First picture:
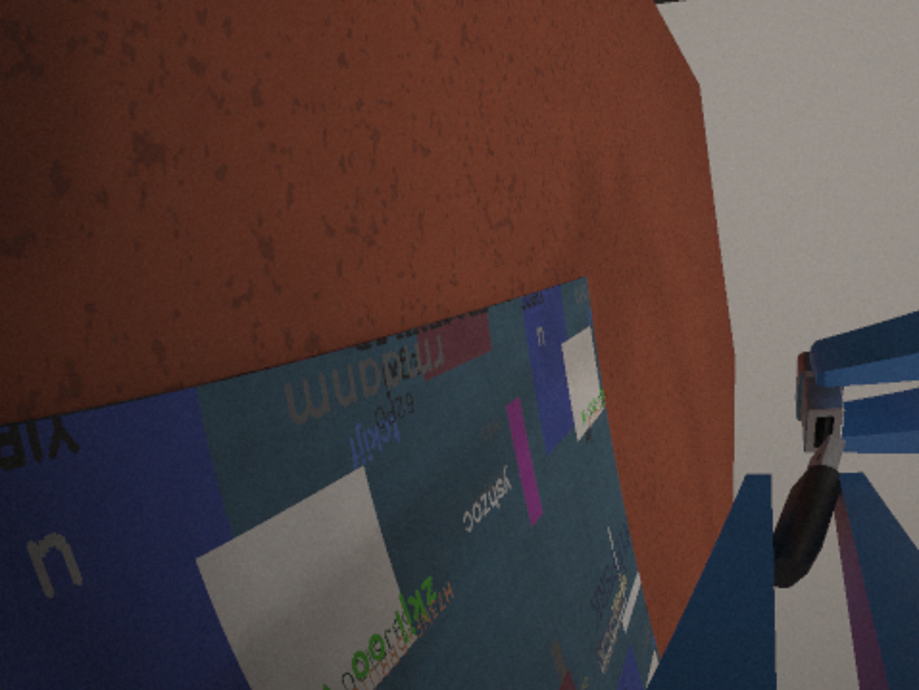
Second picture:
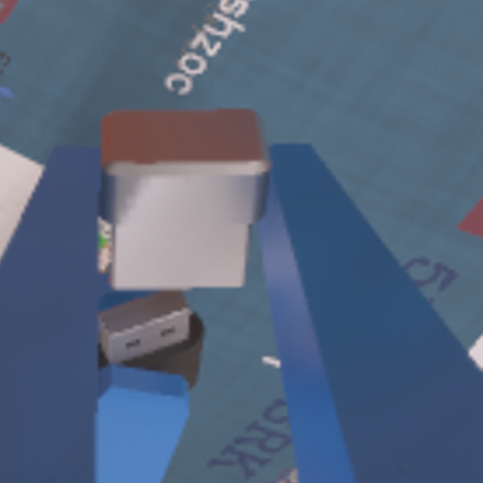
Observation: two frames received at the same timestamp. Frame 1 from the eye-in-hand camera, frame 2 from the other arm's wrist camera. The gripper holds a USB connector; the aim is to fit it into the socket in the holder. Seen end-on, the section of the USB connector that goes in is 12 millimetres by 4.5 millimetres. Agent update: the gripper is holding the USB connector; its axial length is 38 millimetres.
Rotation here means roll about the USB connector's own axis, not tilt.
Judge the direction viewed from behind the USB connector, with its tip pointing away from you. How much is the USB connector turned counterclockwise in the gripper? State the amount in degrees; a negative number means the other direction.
-21
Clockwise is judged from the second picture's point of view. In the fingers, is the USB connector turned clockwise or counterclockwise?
counterclockwise
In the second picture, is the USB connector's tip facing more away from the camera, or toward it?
toward
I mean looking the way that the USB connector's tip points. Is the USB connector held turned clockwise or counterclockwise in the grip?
clockwise
